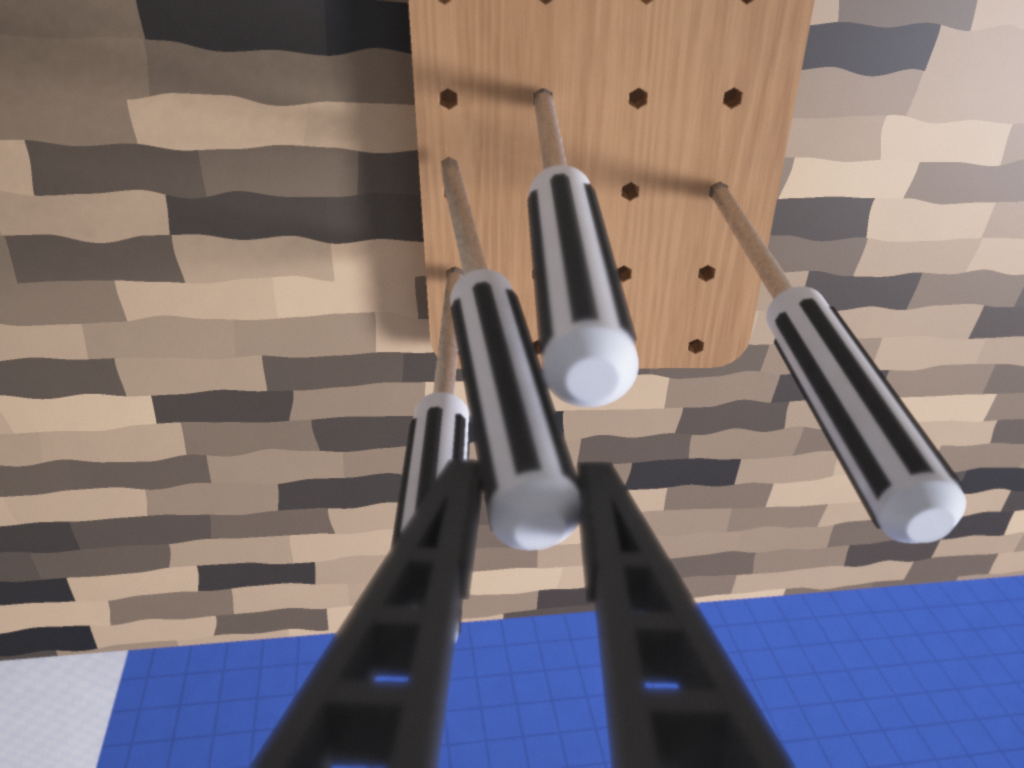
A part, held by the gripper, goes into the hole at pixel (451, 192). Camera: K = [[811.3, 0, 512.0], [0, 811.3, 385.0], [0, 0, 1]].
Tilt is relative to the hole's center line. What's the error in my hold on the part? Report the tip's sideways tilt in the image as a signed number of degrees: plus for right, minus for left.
-8°
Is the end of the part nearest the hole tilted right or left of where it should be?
left
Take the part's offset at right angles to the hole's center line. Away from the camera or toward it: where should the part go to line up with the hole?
Away from it
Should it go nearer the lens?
No
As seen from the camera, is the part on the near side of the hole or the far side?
near
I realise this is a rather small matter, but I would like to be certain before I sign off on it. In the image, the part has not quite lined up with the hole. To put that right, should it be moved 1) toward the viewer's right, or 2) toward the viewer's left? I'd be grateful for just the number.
1
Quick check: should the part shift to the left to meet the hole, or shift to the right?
It should shift to the right.
